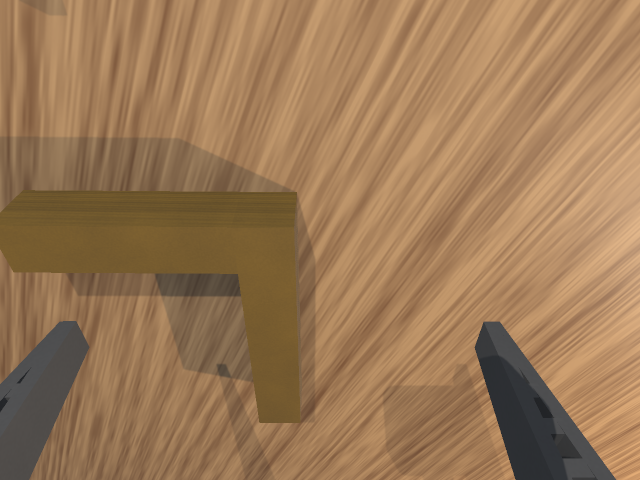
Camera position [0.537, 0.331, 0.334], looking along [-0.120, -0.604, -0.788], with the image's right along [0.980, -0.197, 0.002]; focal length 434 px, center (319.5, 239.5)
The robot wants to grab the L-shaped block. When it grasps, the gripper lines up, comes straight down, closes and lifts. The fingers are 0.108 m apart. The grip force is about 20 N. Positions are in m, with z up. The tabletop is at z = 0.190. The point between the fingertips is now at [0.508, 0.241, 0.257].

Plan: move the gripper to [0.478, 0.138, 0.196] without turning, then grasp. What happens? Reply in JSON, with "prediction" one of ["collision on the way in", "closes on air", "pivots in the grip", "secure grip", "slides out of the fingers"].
{"prediction": "secure grip"}

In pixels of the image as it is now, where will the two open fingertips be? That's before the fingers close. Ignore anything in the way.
[180, 376] and [382, 376]
